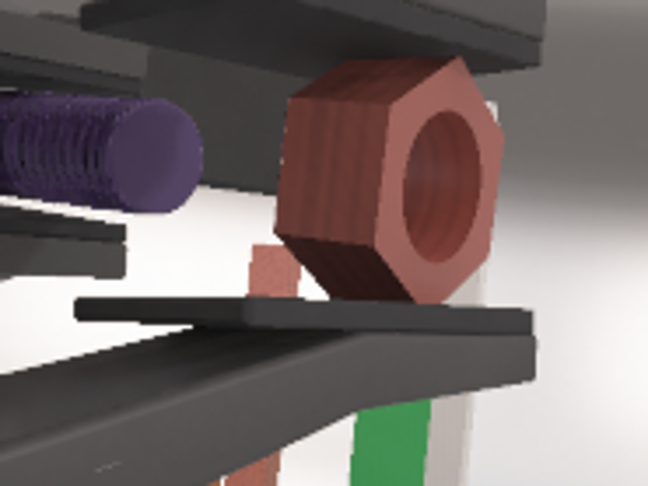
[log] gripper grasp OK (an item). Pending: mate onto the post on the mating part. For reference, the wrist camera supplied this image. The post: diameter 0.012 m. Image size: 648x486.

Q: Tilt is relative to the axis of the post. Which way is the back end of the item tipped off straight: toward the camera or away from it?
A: The back end is tipped away from the camera.
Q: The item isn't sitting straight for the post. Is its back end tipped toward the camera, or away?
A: Away
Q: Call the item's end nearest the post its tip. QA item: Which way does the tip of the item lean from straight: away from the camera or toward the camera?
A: The tip leans 11° toward the camera.
